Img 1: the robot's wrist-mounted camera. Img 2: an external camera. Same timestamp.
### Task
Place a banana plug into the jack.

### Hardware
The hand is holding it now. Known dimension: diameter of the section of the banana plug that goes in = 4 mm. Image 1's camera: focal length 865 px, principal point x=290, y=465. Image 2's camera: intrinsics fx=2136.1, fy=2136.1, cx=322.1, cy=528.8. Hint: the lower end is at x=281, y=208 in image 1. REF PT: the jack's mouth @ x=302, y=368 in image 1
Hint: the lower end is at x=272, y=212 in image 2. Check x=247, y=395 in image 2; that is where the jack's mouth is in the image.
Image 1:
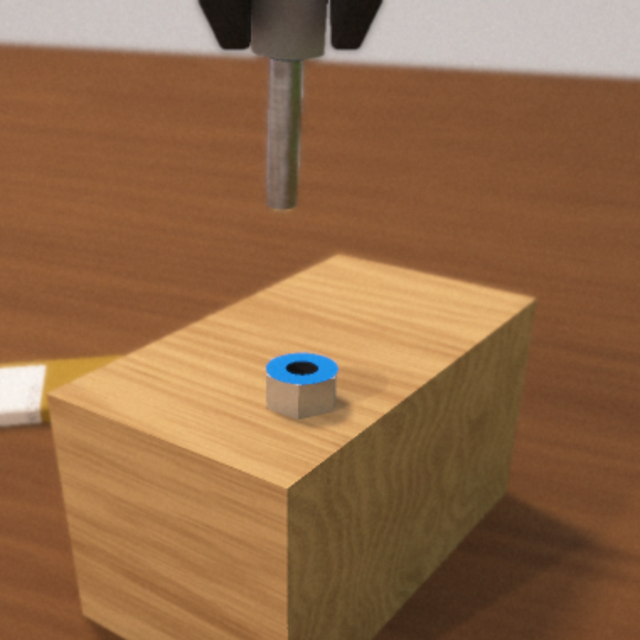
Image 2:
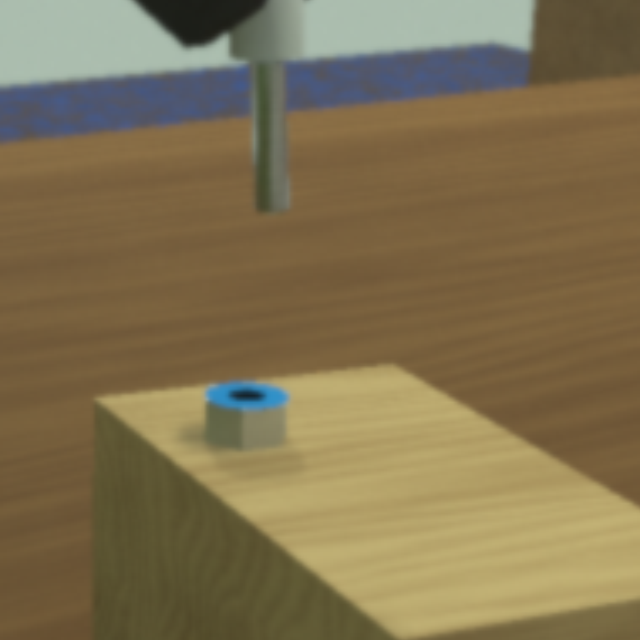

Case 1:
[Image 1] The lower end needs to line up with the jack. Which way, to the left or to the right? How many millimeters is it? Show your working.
Lower end at x=281, y=208, jack at x=302, y=368
Gap along the axis ≈ 21.6 mm
Pushed straight in, it lands at x=282, y=365
Its miss has a component of 19.8 px to the left
Scale that way ≈ 7.23 px/mm
Offset = 19.8 / 7.23 = 2.7 mm
Final answer: 2.7 mm right
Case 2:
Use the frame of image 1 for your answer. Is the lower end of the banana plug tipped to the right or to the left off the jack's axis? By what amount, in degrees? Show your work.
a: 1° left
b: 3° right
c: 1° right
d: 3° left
Lower end at x=281, y=208
20 mm back along its center line: x=288, y=32
If it were straight, that would be at x=280, y=31
The difference has a component of 7.6 px to the right
At about 8.86 px/mm, that's 7.6 / 8.86 = 0.9 mm
Its tail end leans asin(0.9 / 20) = 3° that way, so its lower end points to the left
Final answer: d
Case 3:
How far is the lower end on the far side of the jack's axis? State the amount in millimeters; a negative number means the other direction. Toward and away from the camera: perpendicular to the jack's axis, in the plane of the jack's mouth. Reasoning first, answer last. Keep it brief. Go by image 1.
Image 1: lower end at x=281, y=208, jack at x=302, y=368
Image 2: lower end at x=272, y=212, jack at x=247, y=395
Let g be the gap along the axis, d the offset away from image 1's camera, and s the offset to the right in image 1
s ≈ -2.7 mm
In image 1 it looks 19.9 mm out along the axis: 0.9 g + 0.43 d + 0.01 s = 19.9
In image 2 it looks 2.2 mm across the axis (right is positive): 0.88 d - 0.47 s = 2.2
Solving: g = 21.6 mm, d = 1.1 mm
Final answer: 1.1
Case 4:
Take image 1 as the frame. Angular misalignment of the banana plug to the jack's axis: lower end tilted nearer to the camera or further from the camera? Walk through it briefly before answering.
If it were straight, the banana plug would be seen about 75° from end-on
It's seen about 71° from end-on
Its tail end leans 75 - 71 = 4° nearer to the camera, so its lower end points further from the camera
Final answer: Further
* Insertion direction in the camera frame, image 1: [0.00, 0.85, 0.53]
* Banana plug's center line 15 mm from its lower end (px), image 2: x=268, y=82
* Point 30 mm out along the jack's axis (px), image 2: x=256, y=142
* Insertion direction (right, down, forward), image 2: [-0.05, 0.93, 0.37]
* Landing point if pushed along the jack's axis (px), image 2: x=265, y=391
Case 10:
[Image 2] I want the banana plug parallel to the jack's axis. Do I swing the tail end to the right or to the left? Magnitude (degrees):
4° right
